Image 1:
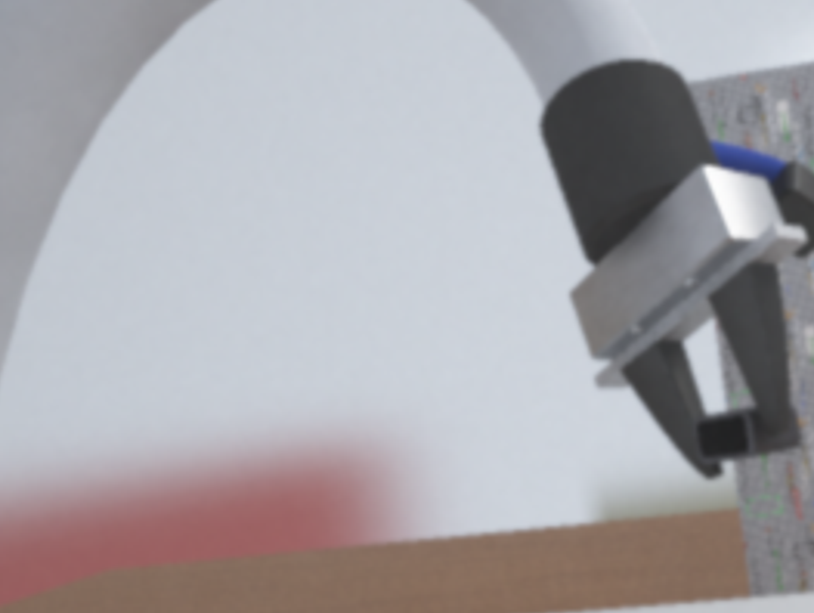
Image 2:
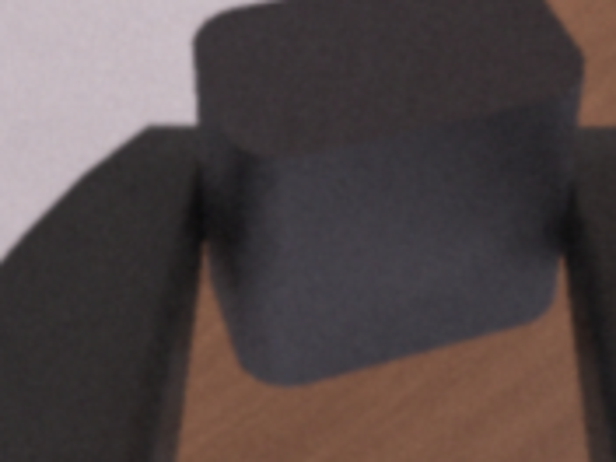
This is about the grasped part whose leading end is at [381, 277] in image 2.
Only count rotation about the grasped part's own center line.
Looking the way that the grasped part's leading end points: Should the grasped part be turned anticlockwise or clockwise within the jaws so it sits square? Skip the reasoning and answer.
clockwise
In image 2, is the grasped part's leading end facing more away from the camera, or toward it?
away
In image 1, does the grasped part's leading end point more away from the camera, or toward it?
toward
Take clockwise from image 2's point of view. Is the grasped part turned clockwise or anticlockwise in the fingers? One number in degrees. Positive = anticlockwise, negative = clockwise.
+19.6
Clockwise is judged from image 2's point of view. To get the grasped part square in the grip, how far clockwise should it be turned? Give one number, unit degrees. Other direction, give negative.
+19.6
